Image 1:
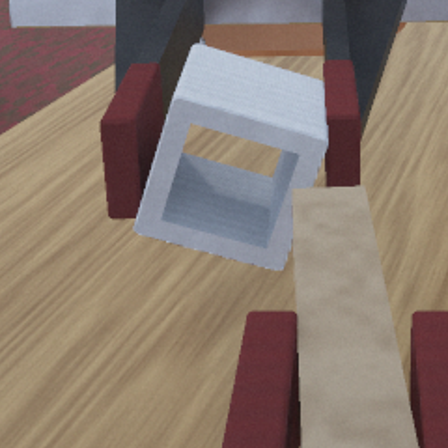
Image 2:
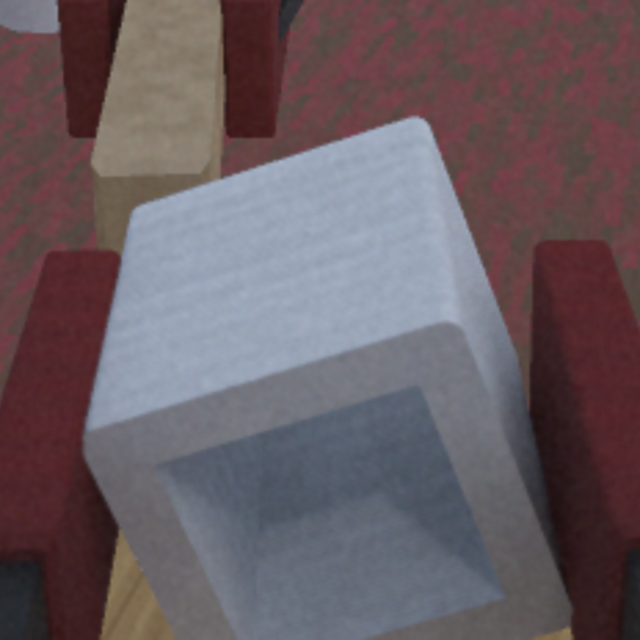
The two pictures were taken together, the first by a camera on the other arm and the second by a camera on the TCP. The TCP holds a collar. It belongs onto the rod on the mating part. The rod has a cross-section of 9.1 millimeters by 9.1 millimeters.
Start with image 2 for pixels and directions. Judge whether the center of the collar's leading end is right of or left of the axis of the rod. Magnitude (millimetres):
Right, 12.9 mm
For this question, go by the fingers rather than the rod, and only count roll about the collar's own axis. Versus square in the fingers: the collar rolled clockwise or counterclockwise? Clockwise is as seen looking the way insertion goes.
Counterclockwise
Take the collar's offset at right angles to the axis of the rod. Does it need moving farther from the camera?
Yes.
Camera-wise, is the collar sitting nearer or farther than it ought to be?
nearer
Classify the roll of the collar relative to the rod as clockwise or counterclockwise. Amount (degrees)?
Counterclockwise, 19°
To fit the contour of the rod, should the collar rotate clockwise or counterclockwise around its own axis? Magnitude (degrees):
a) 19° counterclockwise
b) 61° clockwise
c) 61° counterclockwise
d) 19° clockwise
d
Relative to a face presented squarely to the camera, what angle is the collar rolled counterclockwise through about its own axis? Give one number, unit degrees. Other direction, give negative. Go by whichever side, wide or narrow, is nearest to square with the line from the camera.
19
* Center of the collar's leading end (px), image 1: (229, 187)
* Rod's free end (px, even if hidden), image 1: (328, 216)
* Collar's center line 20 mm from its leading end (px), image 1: (240, 127)
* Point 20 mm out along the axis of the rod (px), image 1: (320, 151)
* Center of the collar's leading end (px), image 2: (327, 288)
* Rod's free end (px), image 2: (153, 218)
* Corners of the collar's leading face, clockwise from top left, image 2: (126, 207), (424, 110), (520, 365), (238, 451)
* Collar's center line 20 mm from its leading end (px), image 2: (332, 510)
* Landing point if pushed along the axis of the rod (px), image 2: (321, 211)
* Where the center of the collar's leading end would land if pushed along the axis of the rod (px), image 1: (226, 221)
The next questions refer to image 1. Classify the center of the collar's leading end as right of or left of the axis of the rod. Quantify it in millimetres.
Left, 12.9 mm
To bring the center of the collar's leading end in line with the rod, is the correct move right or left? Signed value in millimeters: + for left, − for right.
-12.9
